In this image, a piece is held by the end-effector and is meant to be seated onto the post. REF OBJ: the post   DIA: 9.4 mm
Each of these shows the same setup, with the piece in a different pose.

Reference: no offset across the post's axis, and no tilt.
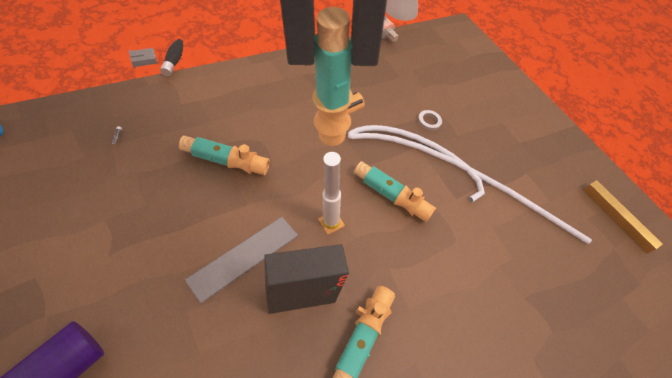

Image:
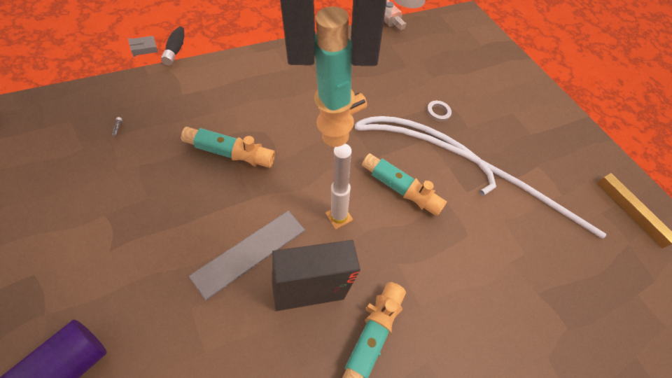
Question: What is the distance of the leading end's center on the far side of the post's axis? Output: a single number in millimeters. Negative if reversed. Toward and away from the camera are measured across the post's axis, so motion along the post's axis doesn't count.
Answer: 1
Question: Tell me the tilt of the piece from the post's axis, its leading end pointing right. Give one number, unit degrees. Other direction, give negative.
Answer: 2
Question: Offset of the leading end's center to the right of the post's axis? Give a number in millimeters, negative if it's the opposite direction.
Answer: -4
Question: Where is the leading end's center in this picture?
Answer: (335, 136)
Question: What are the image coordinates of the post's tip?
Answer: (342, 150)
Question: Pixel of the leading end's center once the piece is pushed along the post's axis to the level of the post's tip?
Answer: (335, 149)

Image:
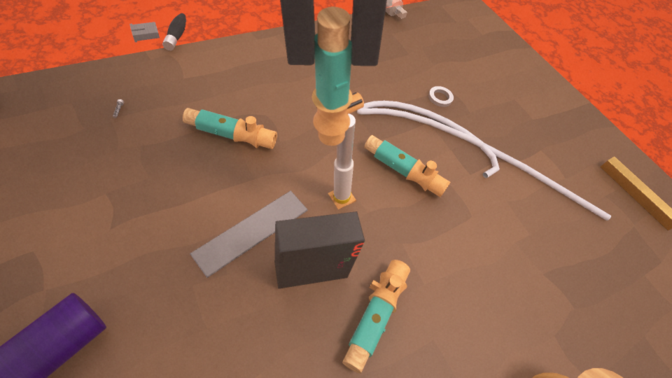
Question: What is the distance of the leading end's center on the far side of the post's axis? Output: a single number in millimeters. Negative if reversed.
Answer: -12
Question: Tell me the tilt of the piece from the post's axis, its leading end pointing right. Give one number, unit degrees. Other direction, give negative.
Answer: 0
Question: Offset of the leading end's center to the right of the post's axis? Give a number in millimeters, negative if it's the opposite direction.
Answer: -7
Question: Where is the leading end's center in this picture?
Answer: (331, 135)
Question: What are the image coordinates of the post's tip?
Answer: (346, 120)
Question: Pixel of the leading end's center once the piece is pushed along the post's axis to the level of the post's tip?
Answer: (331, 138)

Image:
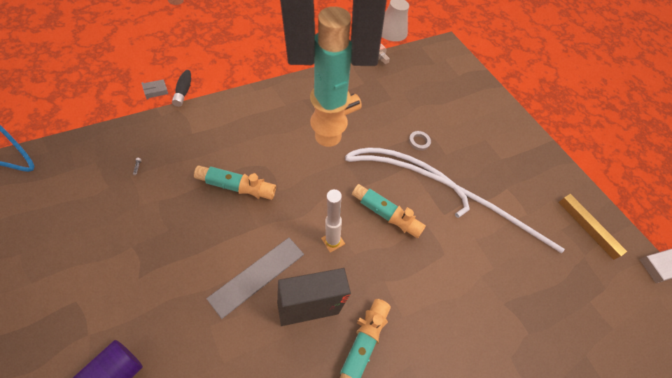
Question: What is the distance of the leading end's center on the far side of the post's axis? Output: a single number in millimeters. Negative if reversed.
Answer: 3
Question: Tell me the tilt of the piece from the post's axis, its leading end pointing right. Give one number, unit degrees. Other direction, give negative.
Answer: -2
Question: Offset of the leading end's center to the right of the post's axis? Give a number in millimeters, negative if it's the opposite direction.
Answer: -4
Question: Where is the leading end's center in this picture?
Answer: (328, 136)
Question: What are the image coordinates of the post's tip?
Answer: (334, 195)
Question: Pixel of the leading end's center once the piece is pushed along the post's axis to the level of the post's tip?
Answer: (328, 191)

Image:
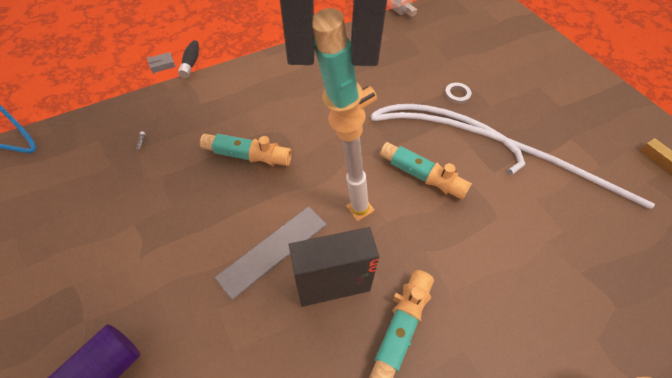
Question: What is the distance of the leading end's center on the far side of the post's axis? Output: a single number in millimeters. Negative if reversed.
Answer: 0
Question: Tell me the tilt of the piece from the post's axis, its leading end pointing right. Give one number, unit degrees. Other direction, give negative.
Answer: 2
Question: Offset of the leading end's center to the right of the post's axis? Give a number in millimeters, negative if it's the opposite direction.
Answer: 0
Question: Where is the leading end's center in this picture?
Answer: (349, 130)
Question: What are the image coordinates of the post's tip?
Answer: (350, 136)
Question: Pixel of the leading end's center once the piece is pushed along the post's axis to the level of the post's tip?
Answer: (350, 136)

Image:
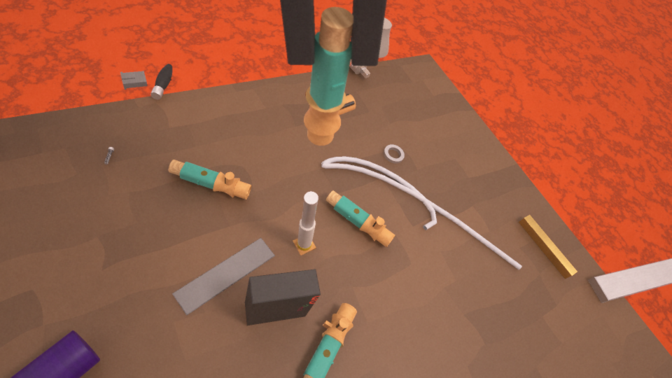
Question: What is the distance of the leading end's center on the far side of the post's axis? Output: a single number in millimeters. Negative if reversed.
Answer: 0
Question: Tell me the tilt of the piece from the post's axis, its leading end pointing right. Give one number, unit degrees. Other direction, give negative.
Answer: 0
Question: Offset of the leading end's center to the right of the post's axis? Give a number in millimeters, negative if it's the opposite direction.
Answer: 0
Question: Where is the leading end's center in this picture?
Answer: (320, 135)
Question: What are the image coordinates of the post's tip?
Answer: (311, 197)
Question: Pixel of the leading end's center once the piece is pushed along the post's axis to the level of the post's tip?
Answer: (311, 197)

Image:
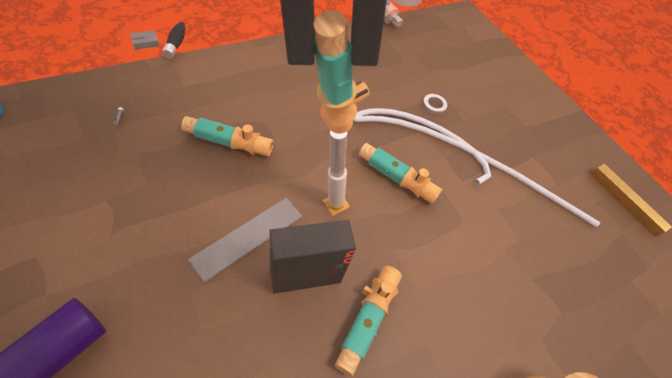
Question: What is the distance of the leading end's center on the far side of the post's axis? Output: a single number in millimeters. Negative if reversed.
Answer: -3
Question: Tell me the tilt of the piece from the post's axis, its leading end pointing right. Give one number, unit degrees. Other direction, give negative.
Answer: 4
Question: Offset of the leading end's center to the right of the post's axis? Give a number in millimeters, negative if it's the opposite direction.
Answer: 0
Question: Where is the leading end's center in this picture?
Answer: (339, 122)
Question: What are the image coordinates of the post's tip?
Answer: (338, 132)
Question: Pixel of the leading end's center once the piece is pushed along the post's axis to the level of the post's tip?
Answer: (339, 135)

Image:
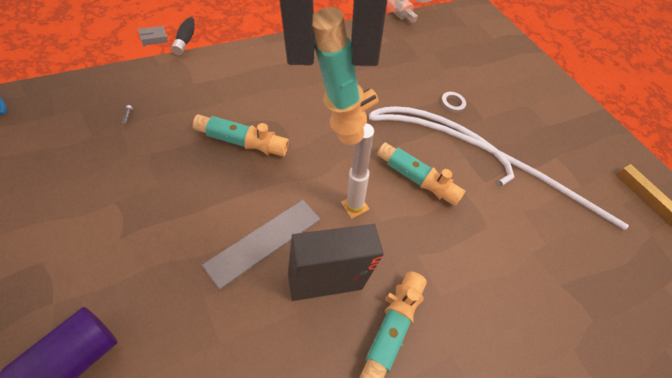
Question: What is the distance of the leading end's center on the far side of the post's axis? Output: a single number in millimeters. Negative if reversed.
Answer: -4
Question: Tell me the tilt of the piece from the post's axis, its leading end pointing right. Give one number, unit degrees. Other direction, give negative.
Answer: 10
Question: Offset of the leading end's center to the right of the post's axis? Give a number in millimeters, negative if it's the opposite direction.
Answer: -7
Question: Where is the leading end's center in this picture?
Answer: (351, 134)
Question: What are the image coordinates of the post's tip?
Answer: (364, 130)
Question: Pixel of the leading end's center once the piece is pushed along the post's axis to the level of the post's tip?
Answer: (351, 135)
